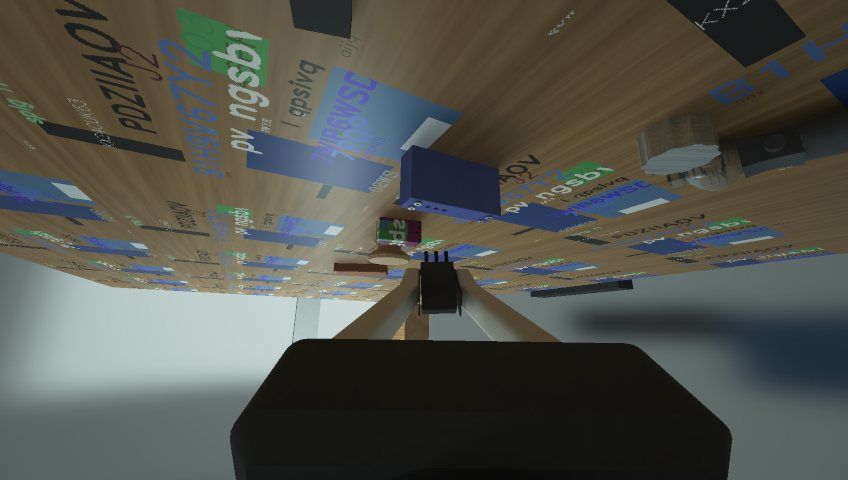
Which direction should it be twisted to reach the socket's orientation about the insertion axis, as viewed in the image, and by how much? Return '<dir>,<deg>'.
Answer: clockwise,26.0
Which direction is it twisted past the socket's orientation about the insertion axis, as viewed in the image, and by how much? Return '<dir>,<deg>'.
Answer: counterclockwise,26.0
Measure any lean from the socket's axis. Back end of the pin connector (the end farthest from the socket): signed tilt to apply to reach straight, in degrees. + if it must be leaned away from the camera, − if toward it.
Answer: 15.5°
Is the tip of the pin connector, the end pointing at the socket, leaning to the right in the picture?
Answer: No
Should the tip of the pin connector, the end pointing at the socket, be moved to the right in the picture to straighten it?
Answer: Yes
